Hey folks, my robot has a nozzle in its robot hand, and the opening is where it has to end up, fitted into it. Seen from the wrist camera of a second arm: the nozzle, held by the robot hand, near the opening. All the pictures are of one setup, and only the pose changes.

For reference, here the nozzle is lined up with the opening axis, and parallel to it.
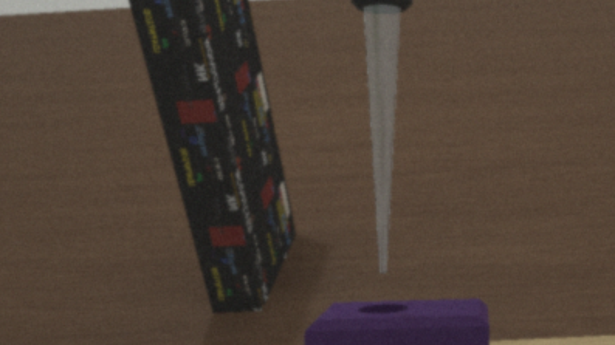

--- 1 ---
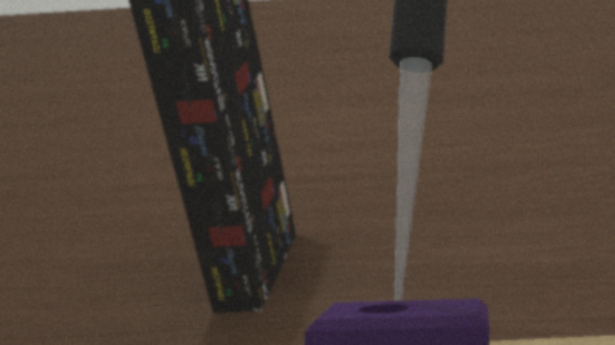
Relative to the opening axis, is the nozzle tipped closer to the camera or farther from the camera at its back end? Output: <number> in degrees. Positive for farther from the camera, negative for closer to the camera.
14.8
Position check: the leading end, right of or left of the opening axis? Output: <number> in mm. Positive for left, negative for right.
-2
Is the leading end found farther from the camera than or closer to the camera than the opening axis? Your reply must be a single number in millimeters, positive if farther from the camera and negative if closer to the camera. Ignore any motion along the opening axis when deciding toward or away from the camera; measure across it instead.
5

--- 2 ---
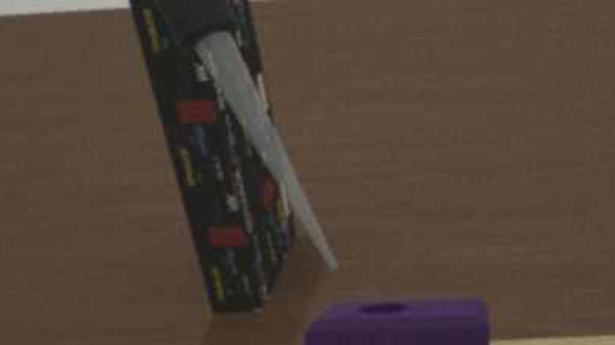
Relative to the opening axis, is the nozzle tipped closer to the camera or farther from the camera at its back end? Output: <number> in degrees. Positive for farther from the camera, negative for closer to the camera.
8.5
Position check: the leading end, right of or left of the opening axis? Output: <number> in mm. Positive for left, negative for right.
8

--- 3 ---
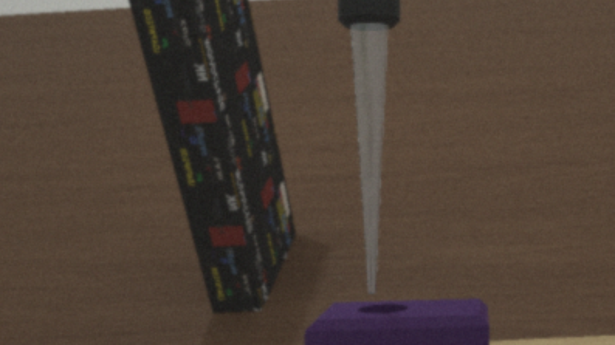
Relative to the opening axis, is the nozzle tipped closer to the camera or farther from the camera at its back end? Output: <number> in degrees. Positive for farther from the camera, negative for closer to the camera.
-0.1
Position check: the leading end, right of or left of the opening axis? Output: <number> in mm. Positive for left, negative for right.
2
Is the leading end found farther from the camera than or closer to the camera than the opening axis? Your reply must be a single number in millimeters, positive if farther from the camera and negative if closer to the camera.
0

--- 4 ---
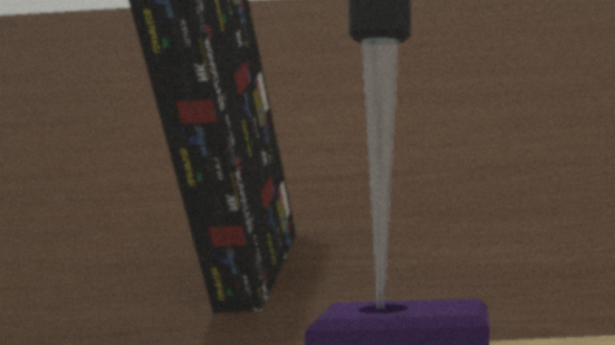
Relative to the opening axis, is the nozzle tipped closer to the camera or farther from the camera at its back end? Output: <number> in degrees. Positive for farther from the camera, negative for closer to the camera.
-0.4
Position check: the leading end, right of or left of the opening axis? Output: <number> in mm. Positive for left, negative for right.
0
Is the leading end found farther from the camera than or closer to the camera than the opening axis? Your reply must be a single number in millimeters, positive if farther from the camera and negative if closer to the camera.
0

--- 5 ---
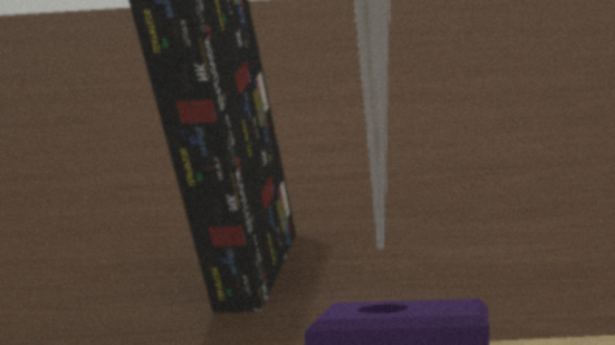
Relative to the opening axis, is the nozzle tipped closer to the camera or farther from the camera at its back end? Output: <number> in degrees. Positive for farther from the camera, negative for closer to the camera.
1.2
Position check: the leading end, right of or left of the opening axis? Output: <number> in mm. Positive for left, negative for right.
0
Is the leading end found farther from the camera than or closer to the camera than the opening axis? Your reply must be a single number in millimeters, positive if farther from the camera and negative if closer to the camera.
-5

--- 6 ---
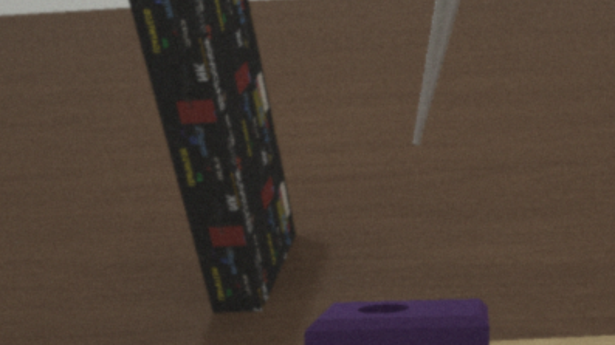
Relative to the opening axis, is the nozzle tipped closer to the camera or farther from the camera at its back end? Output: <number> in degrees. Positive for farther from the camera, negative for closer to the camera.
-8.0
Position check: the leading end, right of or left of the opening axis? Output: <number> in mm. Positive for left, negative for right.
-6
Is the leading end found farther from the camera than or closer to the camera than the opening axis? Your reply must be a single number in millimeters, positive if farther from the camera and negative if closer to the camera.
6

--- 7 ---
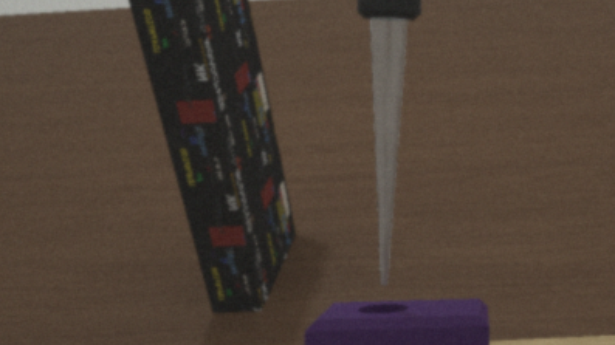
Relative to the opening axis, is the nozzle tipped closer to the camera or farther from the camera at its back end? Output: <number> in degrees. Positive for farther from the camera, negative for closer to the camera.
-7.7
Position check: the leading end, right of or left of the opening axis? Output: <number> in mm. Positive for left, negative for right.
0
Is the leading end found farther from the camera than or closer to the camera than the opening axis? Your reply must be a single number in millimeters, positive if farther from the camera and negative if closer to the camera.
2
